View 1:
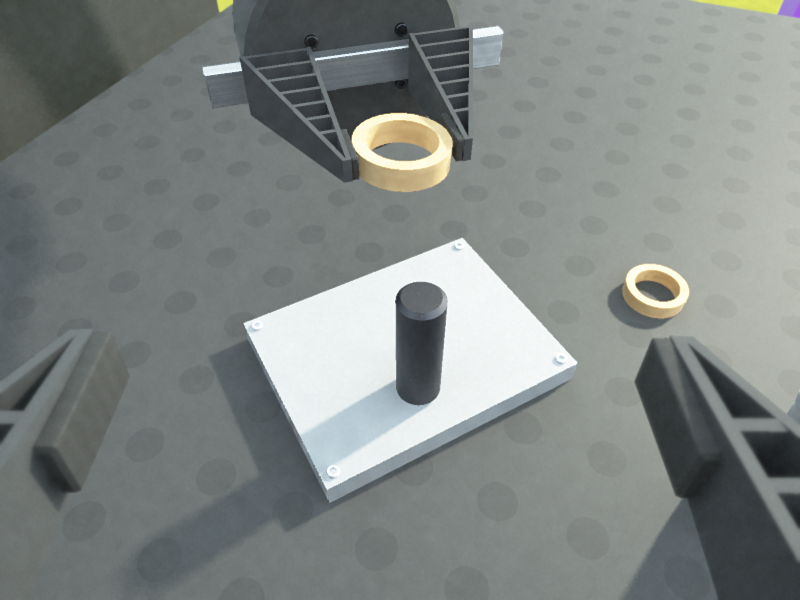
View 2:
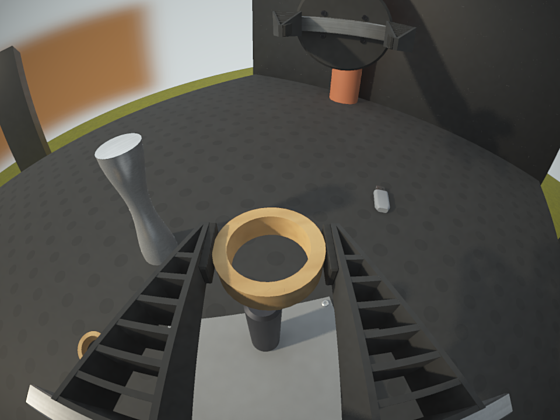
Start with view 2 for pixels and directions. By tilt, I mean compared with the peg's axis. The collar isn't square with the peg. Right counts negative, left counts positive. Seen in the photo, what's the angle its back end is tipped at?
3°

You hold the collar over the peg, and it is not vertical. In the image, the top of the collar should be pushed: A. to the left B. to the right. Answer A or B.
B

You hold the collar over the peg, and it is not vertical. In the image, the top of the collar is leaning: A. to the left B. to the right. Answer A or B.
A

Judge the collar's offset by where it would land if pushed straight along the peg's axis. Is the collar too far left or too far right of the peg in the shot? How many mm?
Right, 3.4 mm

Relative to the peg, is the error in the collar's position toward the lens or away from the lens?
Toward the lens
